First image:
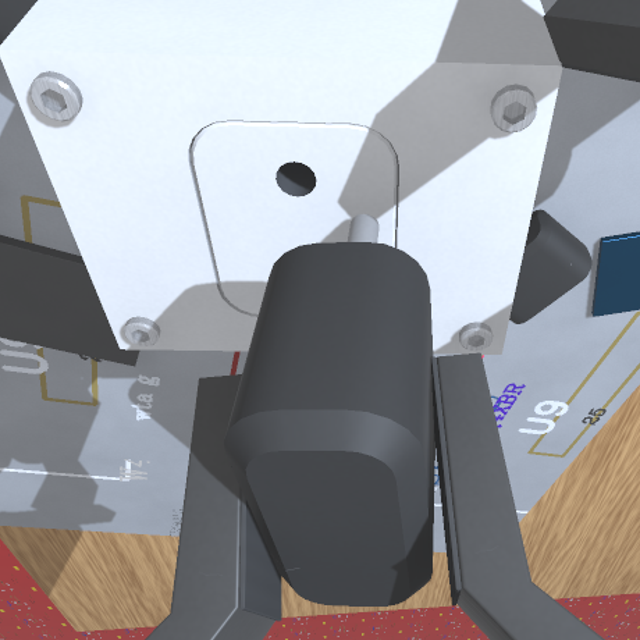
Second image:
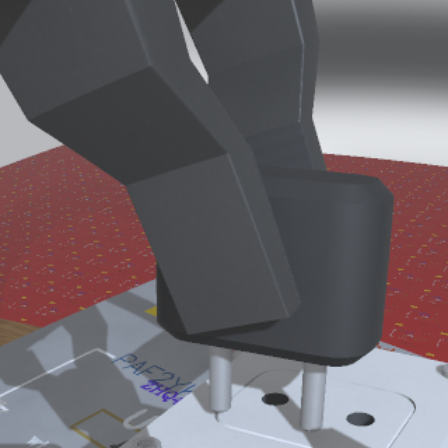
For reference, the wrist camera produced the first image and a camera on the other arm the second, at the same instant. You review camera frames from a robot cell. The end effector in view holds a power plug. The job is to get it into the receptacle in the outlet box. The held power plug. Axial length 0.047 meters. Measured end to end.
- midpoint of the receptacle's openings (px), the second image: (317, 408)
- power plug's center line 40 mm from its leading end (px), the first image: (344, 487)
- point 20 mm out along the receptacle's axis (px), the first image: (288, 325)

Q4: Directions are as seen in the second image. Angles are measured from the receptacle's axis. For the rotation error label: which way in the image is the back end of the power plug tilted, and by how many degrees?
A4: Right, 2°

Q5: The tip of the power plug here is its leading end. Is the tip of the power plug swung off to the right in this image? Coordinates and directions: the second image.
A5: No.
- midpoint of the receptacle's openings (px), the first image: (301, 233)
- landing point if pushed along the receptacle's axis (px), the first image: (371, 266)
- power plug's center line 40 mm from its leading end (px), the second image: (272, 212)
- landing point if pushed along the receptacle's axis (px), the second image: (264, 425)

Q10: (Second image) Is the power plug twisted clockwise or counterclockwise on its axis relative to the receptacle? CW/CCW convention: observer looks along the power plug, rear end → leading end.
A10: counterclockwise
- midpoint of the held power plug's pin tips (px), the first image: (371, 273)

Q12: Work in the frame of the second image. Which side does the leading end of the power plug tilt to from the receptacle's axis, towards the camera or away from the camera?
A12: towards
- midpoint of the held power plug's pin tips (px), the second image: (264, 417)
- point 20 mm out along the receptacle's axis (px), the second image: (319, 316)
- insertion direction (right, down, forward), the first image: [-0.01, -0.76, 0.65]

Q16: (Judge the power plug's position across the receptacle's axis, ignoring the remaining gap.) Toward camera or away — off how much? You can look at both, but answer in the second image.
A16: 7.0 mm toward the camera.

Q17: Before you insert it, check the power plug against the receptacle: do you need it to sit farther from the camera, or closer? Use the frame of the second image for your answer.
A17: Farther

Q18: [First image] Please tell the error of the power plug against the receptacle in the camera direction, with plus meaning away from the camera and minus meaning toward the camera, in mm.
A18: +5.3 mm

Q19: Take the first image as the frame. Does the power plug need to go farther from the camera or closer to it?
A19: Closer to the camera, by 5.3 mm.
